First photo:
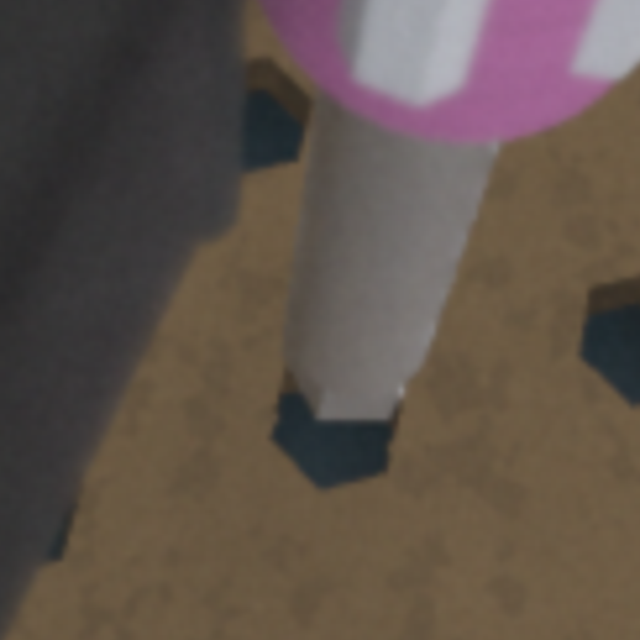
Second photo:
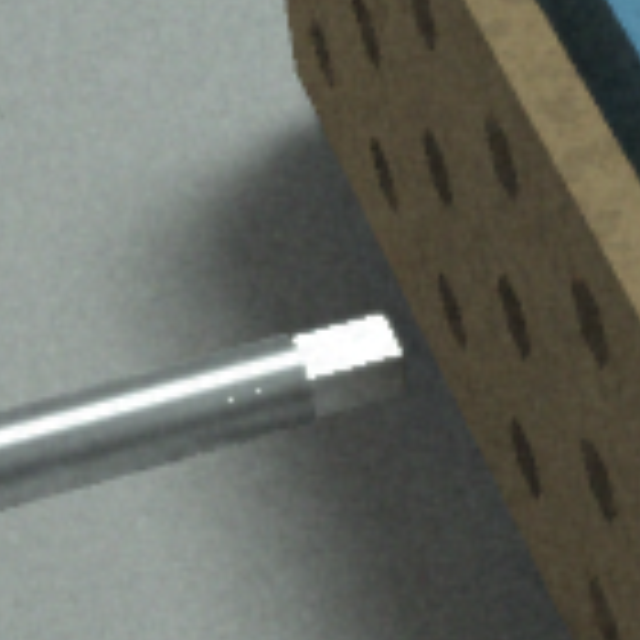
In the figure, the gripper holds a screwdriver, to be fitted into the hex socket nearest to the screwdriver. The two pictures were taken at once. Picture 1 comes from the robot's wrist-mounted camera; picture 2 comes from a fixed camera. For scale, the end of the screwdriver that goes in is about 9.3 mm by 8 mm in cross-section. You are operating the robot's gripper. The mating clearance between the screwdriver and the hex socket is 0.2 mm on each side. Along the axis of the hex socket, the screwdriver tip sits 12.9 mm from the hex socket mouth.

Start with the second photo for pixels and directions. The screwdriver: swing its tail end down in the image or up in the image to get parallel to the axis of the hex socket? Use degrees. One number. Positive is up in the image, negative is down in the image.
-2
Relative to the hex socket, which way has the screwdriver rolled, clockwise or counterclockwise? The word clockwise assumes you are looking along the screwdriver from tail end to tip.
Clockwise
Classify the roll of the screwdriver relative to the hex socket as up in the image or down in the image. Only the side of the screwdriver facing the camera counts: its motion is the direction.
Down
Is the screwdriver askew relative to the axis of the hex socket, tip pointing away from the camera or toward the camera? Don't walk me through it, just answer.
Away
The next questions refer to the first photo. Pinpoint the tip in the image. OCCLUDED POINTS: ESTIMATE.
[350, 354]
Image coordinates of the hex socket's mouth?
[335, 418]
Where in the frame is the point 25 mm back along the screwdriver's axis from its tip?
[373, 260]
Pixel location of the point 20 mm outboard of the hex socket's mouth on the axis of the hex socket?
[358, 313]
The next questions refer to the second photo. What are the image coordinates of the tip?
[392, 353]
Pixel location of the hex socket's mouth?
[514, 315]
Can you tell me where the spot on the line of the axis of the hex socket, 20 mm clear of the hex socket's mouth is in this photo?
[323, 374]
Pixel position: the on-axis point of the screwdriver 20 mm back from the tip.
[200, 405]
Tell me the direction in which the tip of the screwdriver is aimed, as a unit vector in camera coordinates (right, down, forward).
[0.90, -0.27, 0.35]
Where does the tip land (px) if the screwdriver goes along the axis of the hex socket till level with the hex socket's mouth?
[514, 315]
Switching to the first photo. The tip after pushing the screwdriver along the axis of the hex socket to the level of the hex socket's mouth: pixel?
[336, 419]
